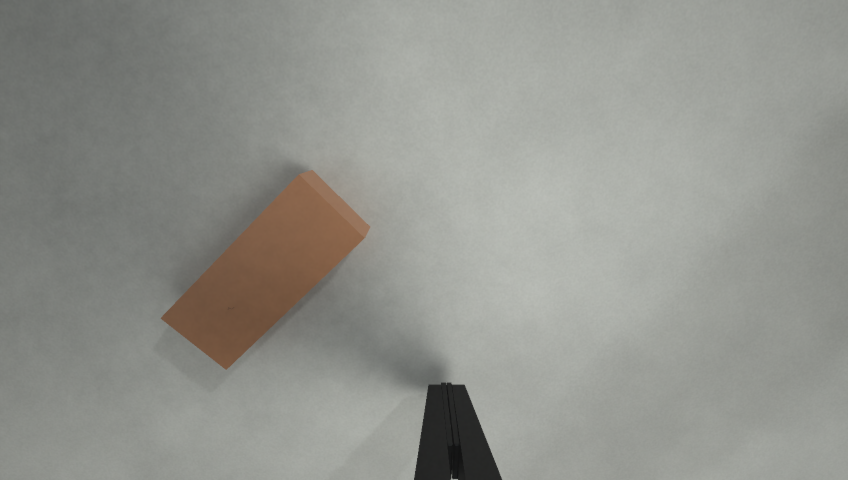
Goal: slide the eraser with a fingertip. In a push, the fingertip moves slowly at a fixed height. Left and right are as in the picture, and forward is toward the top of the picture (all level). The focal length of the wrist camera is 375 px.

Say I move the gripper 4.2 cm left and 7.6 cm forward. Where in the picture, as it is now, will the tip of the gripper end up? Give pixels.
(288, 149)

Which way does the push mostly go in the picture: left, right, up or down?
up

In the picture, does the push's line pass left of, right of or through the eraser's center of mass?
Right of it

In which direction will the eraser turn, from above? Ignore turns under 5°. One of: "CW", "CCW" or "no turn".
CCW
